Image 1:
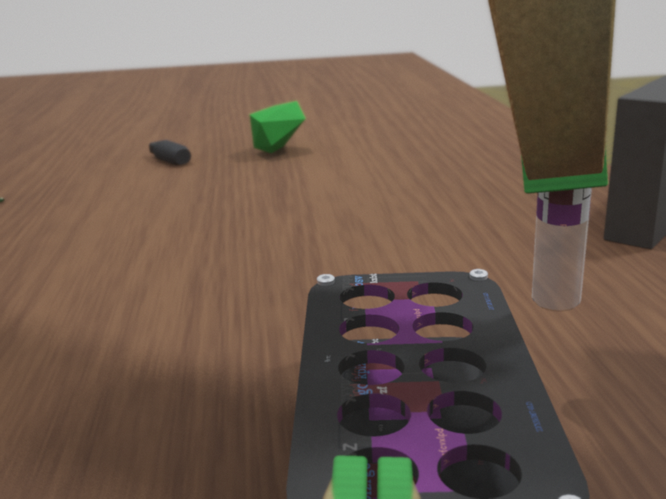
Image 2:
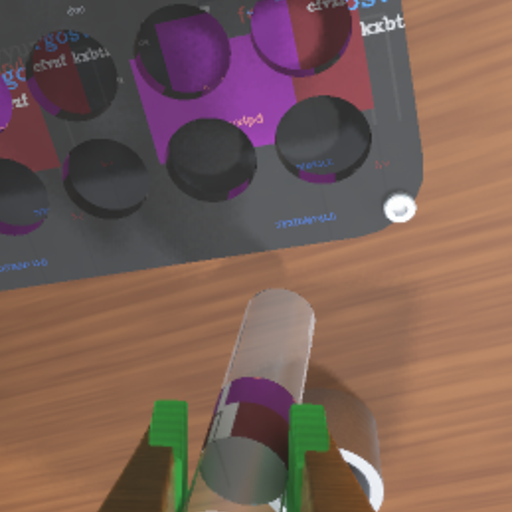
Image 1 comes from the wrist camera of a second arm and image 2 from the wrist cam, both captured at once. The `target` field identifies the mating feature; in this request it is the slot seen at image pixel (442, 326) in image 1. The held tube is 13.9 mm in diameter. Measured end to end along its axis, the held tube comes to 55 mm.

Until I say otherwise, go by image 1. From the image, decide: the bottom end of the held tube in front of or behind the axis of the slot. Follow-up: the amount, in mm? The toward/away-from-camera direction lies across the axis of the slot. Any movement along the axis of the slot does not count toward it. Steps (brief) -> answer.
Image 1: tip at (556, 300), slot at (442, 326)
Image 2: tip at (280, 314), slot at (210, 161)
Let g be the gap along the axis, d the offset away from image 1's camera, and s the offset to the right in image 1
s ≈ 31.8 mm
In image 1 it looks 8.5 mm out along the axis: 0.88 g + 0.47 d - 0.04 s = 8.5
In image 2 it looks 21.9 mm across the axis (right is positive): 0.96 d + 0.28 s = 21.9
Solving: g = 3.9 mm, d = 13.5 mm
Answer: behind, 13.5 mm
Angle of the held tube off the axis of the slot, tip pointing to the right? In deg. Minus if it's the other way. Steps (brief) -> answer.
Tip at (556, 300)
30 mm back along its center line: (562, 207)
If it were straight, that would be at (563, 203)
The difference has a component of 1.1 px to the left
At about 3.76 px/mm, that's 1.1 / 3.76 = 0.3 mm
Its tail end leans asin(0.3 / 30) = 1° that way, so its tip points to the right
Answer: 1
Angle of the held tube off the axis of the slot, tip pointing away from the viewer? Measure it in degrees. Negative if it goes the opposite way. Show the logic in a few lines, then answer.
Tip at (556, 300)
30 mm back along its center line: (562, 207)
If it were straight, that would be at (563, 203)
The difference has a component of 3.7 px toward the viewer
At about 1.19 px/mm, that's 3.7 / 1.19 = 3.1 mm
Its tail end leans asin(3.1 / 30) = 6° that way, so its tip points away from the viewer
Answer: 6
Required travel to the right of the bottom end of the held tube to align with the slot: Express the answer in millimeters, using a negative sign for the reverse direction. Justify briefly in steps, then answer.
Tip at (556, 300), slot at (442, 326)
Gap along the axis ≈ 3.8 mm
Pushed straight in, it lands at (555, 311)
Its miss has a component of 111.6 px to the right
Scale that way ≈ 3.51 px/mm
Offset = 111.6 / 3.51 = 31.8 mm
Answer: -31.8
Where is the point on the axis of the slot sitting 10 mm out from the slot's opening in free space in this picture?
(443, 294)
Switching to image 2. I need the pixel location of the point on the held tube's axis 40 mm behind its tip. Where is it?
(244, 464)
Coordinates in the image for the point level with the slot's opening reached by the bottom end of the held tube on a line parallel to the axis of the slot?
(281, 303)
